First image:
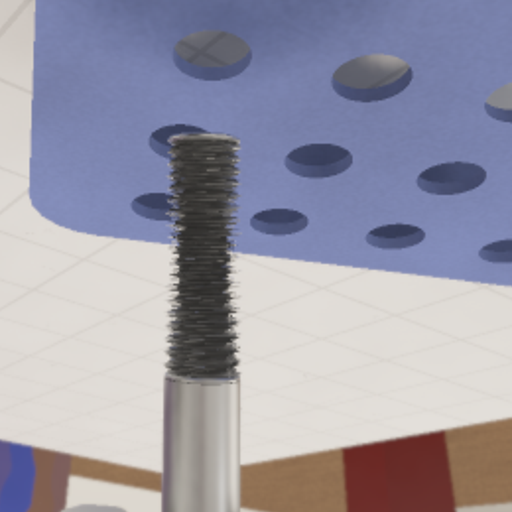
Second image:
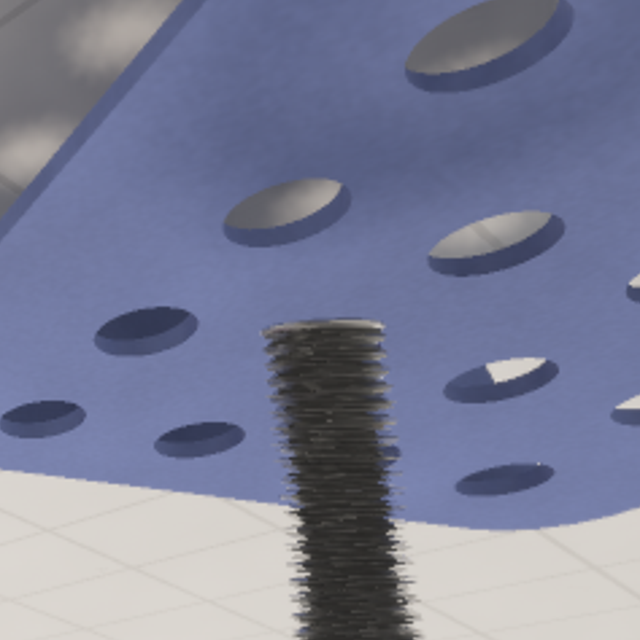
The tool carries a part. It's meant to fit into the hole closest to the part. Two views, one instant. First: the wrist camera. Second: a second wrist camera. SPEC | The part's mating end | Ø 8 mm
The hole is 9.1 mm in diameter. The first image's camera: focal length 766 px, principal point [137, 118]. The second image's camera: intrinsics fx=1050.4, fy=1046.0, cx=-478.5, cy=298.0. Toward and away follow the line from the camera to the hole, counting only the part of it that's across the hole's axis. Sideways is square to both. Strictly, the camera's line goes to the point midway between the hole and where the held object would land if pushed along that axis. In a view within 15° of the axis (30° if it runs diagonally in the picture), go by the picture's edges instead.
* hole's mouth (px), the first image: [211, 56]
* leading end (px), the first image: [204, 137]
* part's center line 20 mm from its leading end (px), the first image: [202, 331]
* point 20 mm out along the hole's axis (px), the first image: [208, 212]
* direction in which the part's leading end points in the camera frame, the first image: [0.03, -0.98, 0.18]
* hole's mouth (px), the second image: [285, 214]
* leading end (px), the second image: [321, 325]
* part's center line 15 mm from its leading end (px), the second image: [343, 521]
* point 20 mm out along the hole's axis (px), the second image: [379, 427]
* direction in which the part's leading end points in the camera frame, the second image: [0.03, -0.98, 0.18]
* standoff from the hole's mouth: 10.8 mm
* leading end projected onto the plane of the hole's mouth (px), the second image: [274, 217]
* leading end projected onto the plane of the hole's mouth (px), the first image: [206, 59]

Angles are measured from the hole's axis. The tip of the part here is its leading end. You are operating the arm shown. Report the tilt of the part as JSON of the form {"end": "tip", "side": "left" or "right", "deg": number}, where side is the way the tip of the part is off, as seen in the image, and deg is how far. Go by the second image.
{"end": "tip", "side": "right", "deg": 14}

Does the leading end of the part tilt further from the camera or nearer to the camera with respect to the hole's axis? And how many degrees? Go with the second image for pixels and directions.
nearer, 20 deg
